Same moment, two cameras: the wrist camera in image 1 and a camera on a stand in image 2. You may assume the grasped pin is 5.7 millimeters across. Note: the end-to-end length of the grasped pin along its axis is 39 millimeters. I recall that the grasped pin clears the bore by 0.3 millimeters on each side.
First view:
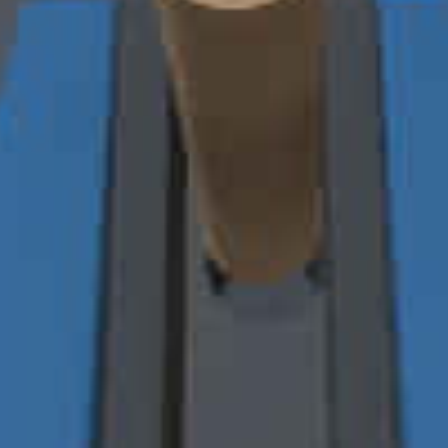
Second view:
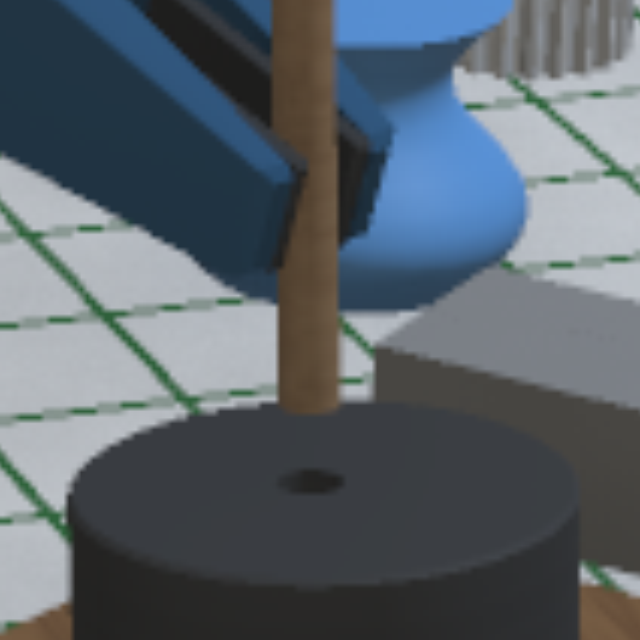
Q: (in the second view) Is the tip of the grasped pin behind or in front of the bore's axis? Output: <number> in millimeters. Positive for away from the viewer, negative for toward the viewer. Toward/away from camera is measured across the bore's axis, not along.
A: 0.0
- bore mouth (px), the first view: (266, 265)
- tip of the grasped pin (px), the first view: (262, 228)
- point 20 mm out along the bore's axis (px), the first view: (257, 158)
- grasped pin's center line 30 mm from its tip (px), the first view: (243, 23)
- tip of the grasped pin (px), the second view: (310, 403)
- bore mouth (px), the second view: (310, 482)
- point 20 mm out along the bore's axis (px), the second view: (306, 271)
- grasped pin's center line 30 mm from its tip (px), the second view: (303, 81)
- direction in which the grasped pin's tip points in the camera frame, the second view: [0.02, 0.88, 0.47]
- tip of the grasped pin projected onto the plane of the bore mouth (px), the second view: (311, 482)
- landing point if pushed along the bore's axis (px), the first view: (265, 263)
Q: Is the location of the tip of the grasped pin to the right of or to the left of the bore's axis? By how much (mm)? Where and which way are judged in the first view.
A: left, 0.1 mm
